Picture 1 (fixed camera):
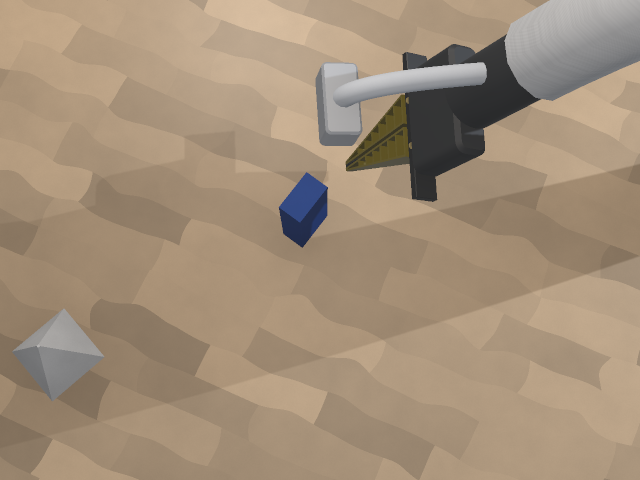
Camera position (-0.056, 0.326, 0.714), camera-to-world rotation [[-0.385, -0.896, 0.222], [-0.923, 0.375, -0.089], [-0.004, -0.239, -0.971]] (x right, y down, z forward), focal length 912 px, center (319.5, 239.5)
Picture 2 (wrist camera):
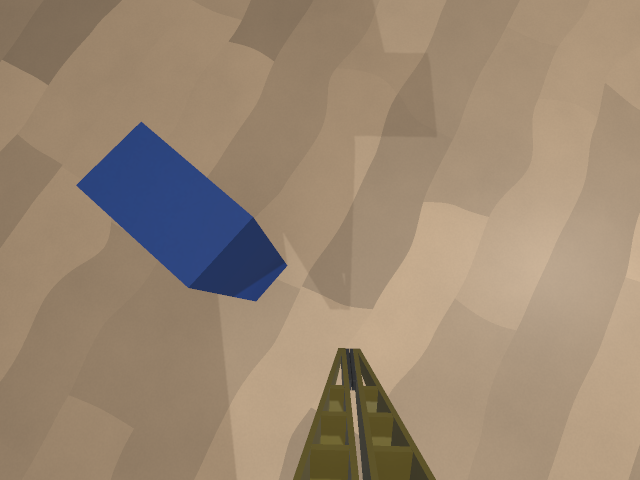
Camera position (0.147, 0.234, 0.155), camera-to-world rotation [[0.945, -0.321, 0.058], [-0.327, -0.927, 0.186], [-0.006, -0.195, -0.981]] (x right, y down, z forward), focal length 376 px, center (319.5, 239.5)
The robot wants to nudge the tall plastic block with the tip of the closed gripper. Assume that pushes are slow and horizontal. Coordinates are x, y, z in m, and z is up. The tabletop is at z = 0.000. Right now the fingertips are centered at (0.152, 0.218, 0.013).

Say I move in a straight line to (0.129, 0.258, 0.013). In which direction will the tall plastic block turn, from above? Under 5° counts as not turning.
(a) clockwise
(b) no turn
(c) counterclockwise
b

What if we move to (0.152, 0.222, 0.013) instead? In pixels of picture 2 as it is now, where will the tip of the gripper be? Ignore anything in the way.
(344, 340)
